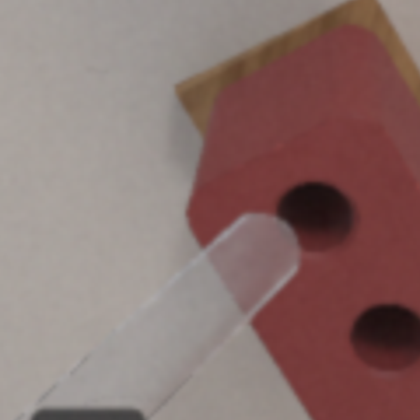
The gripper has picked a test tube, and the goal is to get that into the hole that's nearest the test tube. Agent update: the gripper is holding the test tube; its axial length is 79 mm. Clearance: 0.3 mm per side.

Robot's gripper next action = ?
Swing the test tube's rear end 21° right and 3° closer to the camera, pivoting on its leading end. Move the test tube 5.9 mm right and 1.3 mm farther from the camera. Then slide it straight in.
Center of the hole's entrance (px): (314, 219)
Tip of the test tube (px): (266, 245)
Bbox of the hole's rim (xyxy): [275, 184, 353, 254]
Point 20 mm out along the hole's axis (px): (310, 281)
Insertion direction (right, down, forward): [0.21, -0.36, 0.91]
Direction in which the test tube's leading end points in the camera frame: [0.55, -0.35, 0.76]
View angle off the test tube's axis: 34°
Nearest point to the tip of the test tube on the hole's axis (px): (312, 259)
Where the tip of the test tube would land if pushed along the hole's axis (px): (271, 207)
